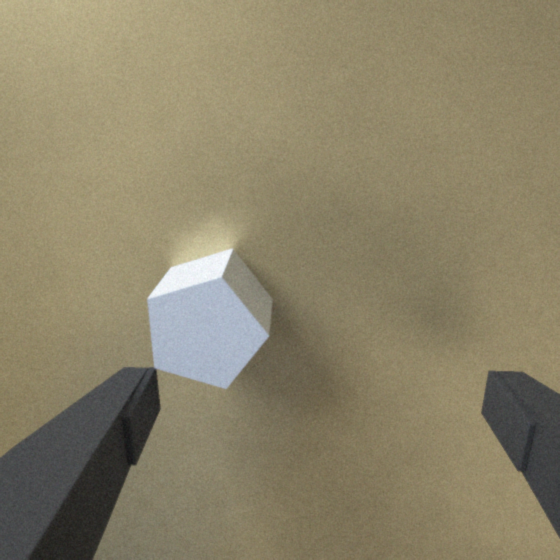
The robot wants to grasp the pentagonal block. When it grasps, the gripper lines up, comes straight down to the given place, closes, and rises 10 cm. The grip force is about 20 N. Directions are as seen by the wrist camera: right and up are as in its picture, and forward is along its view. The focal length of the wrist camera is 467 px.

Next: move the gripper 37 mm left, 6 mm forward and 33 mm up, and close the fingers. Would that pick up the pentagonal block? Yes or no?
Yes

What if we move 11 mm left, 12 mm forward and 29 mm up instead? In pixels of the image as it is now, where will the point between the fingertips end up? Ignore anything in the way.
(284, 296)
